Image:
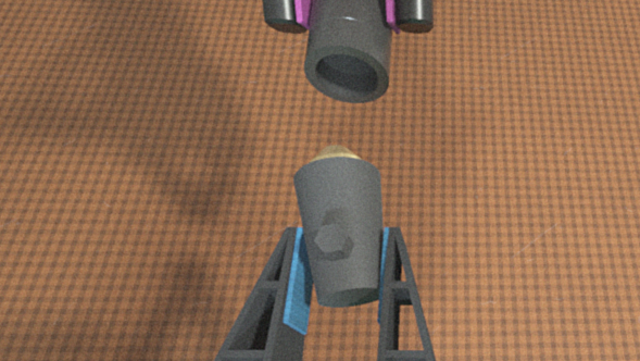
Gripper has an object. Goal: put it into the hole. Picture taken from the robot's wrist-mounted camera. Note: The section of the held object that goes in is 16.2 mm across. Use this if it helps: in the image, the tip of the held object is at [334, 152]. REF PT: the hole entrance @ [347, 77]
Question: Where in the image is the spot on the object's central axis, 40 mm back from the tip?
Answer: [351, 288]

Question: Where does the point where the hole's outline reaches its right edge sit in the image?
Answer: [378, 83]

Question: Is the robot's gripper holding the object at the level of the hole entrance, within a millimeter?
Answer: no

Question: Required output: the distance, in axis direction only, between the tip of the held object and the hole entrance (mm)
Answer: 25.4 mm

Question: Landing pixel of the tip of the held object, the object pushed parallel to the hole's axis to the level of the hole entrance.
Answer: [342, 78]

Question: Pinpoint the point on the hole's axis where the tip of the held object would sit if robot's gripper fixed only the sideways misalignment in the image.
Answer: [339, 151]

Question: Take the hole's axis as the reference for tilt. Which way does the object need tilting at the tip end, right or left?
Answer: Right

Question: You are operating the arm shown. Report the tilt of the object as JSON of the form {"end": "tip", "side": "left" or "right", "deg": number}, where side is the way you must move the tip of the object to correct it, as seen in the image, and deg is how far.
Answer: {"end": "tip", "side": "right", "deg": 11}

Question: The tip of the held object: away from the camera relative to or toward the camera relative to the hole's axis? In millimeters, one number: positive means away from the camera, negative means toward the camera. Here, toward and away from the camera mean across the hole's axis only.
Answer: 1.1

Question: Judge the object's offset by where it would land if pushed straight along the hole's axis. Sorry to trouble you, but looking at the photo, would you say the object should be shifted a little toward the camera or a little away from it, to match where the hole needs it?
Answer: toward
